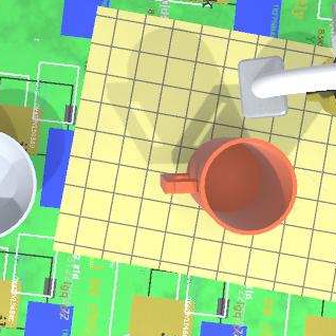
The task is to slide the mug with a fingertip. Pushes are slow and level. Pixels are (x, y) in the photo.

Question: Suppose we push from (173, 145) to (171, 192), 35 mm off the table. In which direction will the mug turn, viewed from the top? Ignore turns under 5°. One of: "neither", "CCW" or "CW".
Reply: CCW
